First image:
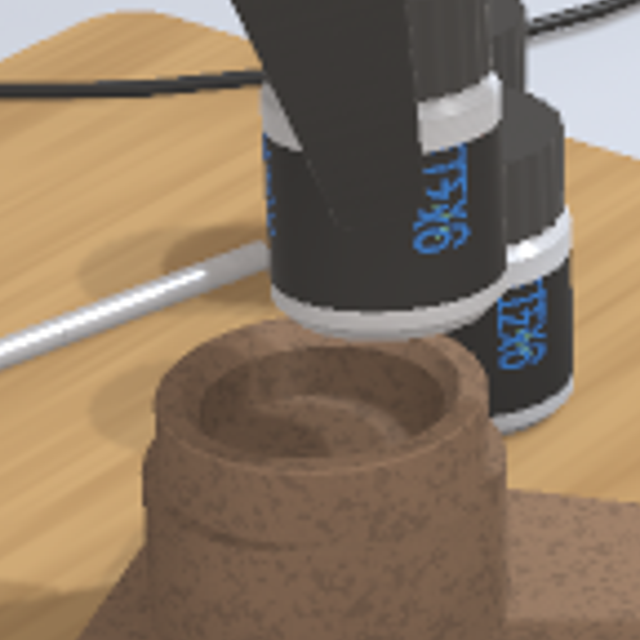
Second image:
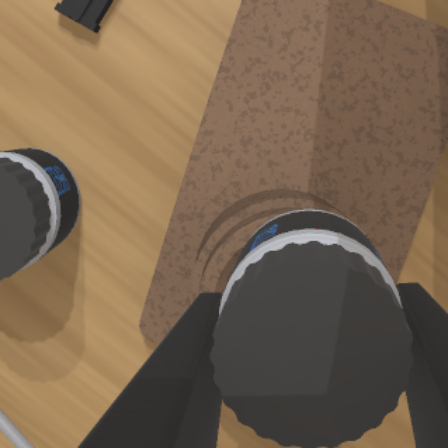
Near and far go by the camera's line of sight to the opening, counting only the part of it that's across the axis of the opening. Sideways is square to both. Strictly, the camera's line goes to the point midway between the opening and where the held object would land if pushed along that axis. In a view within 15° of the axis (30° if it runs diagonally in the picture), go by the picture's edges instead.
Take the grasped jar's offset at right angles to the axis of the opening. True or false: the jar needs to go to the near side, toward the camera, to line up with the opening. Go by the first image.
False

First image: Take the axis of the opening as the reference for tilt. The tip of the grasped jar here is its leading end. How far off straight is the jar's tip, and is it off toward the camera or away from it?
6°, toward the camera

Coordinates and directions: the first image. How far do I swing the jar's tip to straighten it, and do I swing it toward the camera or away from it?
6°, away from the camera

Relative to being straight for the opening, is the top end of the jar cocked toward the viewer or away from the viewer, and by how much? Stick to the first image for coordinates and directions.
Away from the viewer, 6°

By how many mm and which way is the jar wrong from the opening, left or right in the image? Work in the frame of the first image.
8.5 mm right
